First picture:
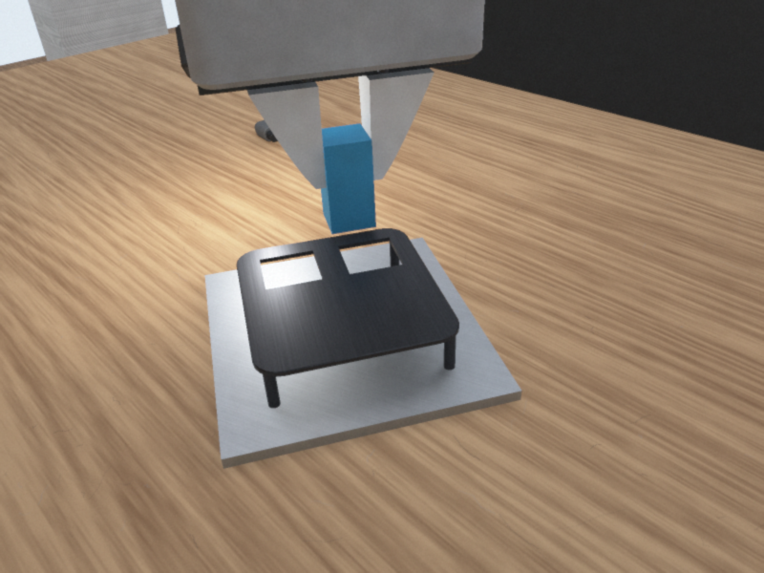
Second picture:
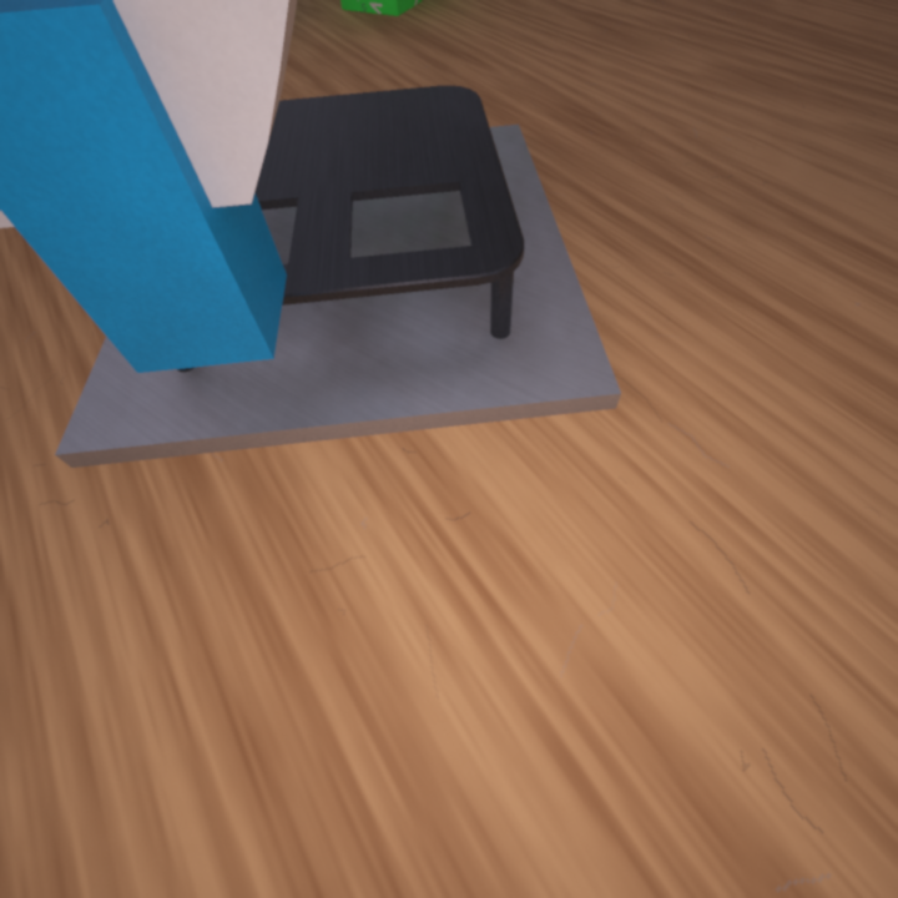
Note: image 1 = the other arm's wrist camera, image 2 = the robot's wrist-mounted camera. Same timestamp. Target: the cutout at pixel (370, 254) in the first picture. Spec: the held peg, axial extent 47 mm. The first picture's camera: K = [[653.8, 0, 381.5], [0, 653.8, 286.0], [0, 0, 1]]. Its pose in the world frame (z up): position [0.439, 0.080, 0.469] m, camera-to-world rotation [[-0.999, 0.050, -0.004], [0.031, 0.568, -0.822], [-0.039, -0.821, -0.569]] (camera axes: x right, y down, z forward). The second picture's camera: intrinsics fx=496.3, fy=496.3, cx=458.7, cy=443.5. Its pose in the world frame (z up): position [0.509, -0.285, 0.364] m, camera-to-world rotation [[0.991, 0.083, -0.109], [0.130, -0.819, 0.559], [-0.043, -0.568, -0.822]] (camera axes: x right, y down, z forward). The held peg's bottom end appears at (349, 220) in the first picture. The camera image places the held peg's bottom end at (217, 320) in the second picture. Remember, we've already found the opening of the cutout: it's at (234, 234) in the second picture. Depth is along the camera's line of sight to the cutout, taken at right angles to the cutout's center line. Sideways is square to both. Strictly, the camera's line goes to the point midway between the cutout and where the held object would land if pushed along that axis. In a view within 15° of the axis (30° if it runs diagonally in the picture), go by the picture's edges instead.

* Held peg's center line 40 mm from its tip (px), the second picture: (67, 57)
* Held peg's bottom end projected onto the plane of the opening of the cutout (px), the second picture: (224, 331)
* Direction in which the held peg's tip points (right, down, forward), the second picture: [0.04, 0.57, 0.82]
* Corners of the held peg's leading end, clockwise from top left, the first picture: (323, 213), (365, 206), (376, 227), (331, 234)
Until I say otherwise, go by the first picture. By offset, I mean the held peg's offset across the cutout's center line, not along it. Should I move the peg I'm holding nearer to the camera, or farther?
I should move it nearer.
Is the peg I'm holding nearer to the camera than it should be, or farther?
It's farther than it should be.
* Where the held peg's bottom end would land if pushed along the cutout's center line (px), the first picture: (349, 224)
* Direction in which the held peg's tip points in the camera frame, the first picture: [0.04, 0.82, 0.57]
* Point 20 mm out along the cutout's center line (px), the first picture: (368, 218)
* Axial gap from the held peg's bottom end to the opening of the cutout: 2.7 mm
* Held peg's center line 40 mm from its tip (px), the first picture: (343, 148)
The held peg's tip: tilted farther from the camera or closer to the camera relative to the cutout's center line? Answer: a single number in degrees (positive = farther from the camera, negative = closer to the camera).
0
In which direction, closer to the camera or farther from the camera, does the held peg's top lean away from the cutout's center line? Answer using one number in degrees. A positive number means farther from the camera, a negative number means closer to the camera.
0
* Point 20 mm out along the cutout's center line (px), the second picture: (191, 138)
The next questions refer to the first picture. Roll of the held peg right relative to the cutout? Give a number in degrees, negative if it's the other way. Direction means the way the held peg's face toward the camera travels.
0
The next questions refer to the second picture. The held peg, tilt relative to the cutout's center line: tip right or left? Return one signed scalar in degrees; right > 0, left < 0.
0
